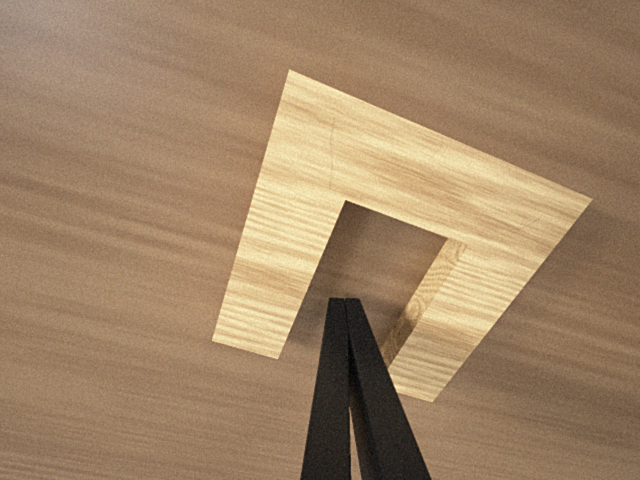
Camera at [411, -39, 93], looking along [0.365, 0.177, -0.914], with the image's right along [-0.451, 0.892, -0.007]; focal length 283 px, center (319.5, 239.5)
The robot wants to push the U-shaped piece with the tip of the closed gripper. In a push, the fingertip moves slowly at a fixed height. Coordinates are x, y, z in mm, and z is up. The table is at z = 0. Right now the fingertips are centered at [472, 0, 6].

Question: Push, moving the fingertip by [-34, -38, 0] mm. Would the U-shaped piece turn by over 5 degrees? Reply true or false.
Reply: true

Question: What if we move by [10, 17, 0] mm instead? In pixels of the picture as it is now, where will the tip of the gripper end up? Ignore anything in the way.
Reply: [368, 352]
